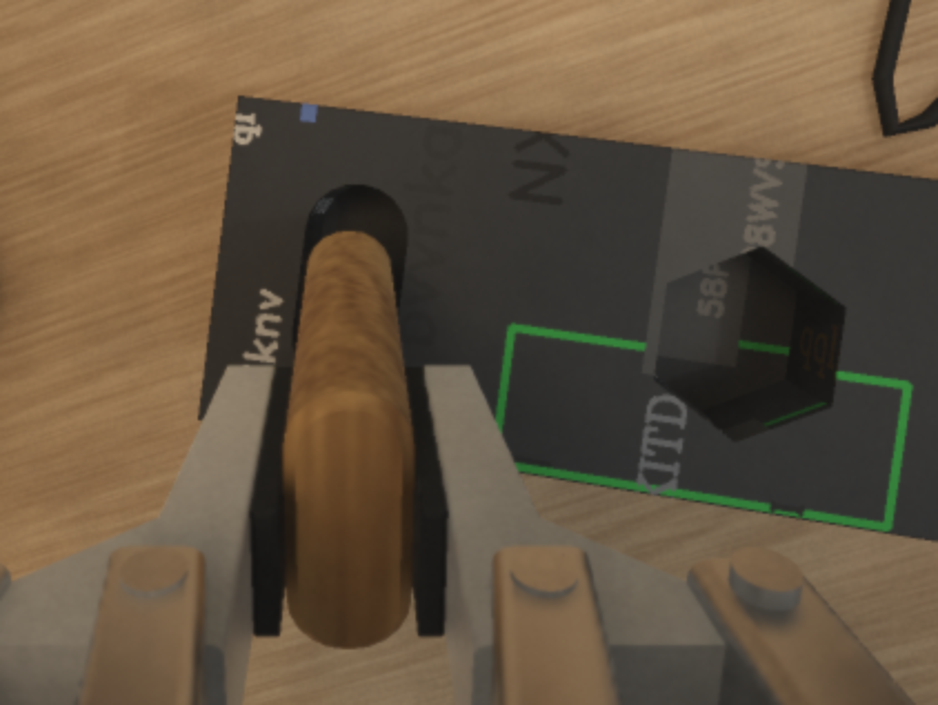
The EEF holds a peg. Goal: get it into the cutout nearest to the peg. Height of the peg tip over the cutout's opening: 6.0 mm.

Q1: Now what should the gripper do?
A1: Swing the peg's back end 7° to the left and 15° toward the top of the picture, pivoting on its tip. Twist it 6° clockwise, as seen from its back end. Move the peg 3.8 mm toward the top of the picture. Then slide it straight in.

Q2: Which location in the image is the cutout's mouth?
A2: (349, 287)

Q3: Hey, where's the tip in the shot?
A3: (349, 319)

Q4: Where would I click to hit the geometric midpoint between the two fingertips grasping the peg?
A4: (348, 416)

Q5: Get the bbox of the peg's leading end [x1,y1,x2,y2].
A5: [315, 237, 382, 396]

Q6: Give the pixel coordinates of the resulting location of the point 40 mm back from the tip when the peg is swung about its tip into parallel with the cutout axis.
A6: (299, 381)

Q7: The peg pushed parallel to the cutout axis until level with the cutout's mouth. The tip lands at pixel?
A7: (353, 313)

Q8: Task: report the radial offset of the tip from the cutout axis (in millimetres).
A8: 3.9 mm
